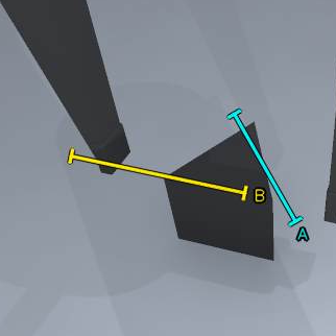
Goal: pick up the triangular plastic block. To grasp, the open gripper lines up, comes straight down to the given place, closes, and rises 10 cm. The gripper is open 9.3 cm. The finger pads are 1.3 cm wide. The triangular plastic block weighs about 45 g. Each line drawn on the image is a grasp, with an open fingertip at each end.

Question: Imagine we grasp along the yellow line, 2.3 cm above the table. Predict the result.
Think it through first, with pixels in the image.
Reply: Open fingertips: (71, 156) and (244, 193)
Way in: a finger hits the triangular plastic block at (248, 178).
Answer: A finger hits the triangular plastic block on the way in.
